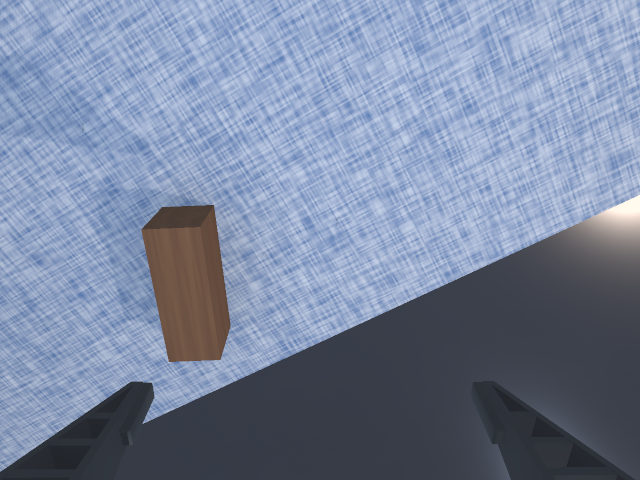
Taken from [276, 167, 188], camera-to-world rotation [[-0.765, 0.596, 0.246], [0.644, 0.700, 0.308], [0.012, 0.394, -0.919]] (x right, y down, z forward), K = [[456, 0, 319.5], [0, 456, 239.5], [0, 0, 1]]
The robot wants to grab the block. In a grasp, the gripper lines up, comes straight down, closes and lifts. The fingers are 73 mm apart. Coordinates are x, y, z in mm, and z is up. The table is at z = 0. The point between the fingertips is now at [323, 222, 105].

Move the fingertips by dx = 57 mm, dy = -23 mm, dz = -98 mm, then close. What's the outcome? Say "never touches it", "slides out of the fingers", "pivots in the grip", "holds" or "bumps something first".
holds

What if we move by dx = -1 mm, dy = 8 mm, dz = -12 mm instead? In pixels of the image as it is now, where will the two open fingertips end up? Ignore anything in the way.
[196, 373] and [476, 373]

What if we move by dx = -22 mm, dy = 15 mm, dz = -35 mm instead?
[280, 299] and [523, 299]
